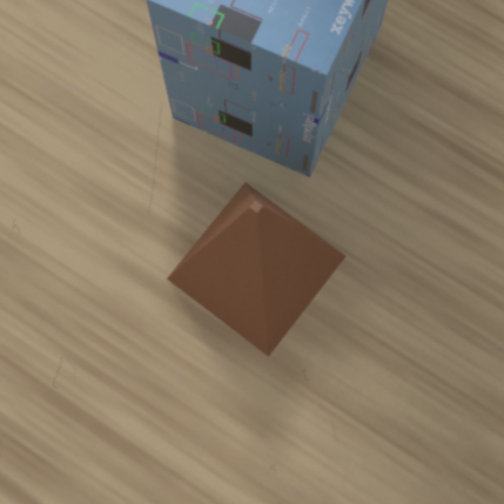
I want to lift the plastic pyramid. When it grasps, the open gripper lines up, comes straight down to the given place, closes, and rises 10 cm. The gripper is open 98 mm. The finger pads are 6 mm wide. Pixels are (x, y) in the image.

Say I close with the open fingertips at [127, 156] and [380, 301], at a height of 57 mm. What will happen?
It's held firmly, and lifts cleanly.
